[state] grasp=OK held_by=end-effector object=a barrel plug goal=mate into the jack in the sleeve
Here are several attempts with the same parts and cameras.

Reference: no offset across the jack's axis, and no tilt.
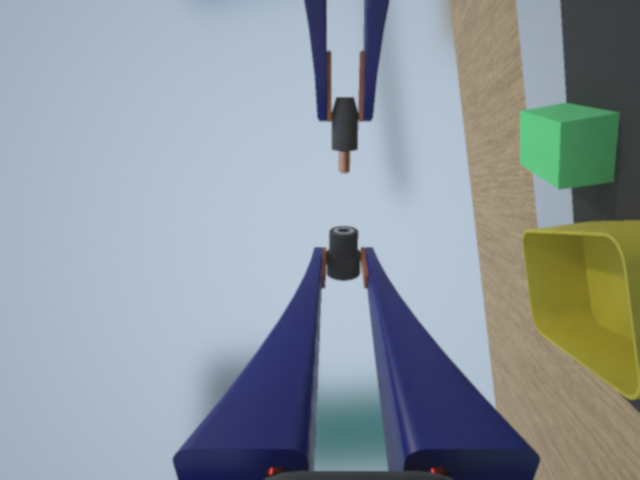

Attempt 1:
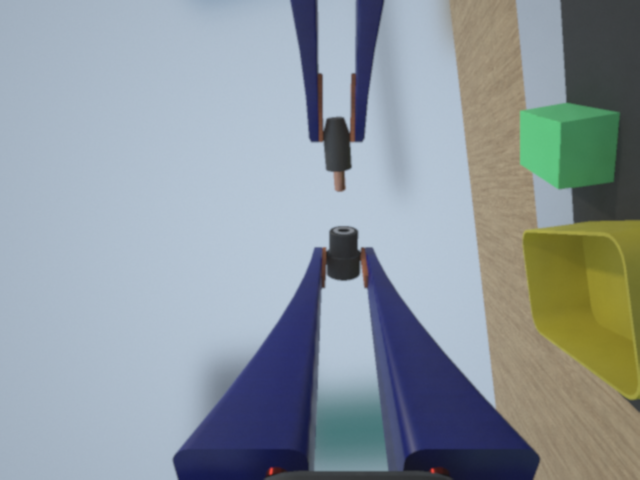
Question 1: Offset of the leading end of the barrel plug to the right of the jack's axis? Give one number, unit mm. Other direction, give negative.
-2

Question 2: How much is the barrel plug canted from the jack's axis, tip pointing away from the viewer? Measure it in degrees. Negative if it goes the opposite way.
4

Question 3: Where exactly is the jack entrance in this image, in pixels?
(343,230)

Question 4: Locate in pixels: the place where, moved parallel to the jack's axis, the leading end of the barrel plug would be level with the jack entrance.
(340,231)

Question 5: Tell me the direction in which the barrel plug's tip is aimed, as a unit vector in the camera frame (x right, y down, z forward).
[0.07, 0.90, 0.42]

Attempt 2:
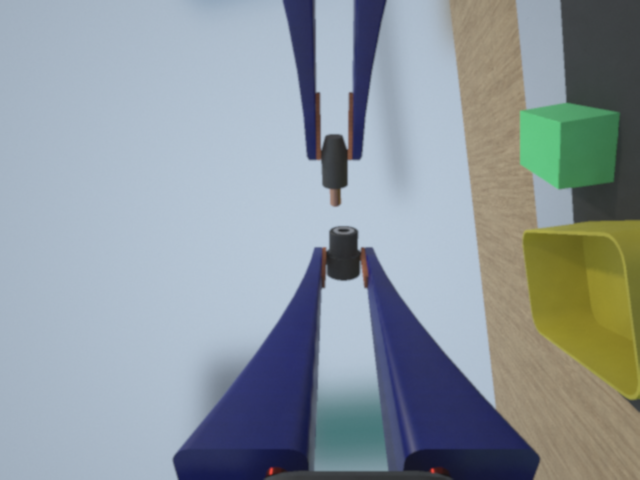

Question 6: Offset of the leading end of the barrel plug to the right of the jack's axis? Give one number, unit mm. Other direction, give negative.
-4

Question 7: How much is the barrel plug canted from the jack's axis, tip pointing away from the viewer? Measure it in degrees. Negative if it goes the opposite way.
9

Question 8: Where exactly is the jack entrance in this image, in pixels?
(343,230)

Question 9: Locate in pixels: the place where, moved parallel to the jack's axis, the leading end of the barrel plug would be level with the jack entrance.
(335,231)

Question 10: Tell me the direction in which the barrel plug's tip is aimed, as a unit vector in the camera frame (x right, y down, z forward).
[0.03, 0.86, 0.51]

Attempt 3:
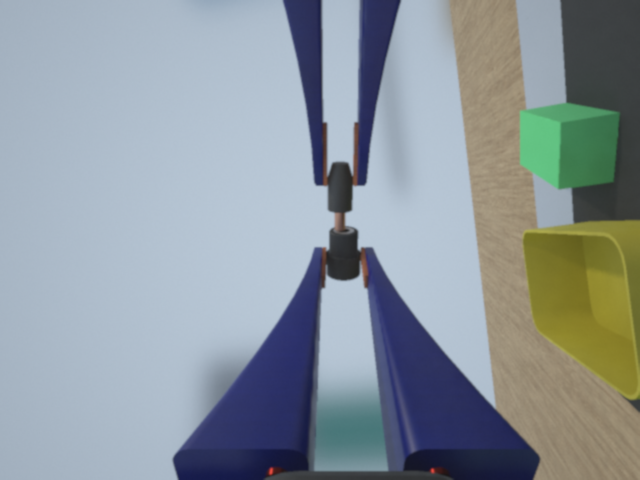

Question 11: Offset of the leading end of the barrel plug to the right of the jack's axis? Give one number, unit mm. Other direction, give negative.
-2

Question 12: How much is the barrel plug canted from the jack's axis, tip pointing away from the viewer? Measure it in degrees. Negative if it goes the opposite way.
0

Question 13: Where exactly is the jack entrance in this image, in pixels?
(343,230)

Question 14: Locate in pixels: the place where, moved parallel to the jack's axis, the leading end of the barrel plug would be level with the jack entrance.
(339,230)

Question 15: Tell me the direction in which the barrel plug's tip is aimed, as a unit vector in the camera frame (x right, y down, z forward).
[0.00, 0.93, 0.37]

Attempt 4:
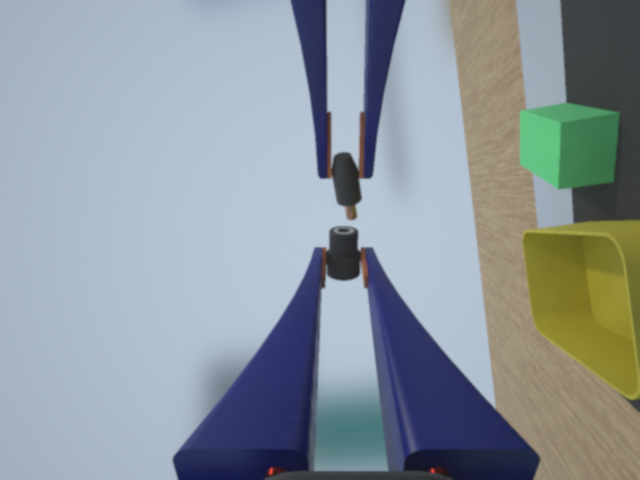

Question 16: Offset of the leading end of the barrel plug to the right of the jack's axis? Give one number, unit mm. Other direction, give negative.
4

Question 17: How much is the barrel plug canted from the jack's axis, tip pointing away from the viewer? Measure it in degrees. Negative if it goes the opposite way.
16

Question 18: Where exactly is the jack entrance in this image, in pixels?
(343,230)

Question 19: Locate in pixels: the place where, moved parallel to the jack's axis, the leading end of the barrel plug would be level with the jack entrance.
(351,230)

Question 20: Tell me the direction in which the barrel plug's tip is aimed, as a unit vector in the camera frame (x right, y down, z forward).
[0.16, 0.79, 0.60]
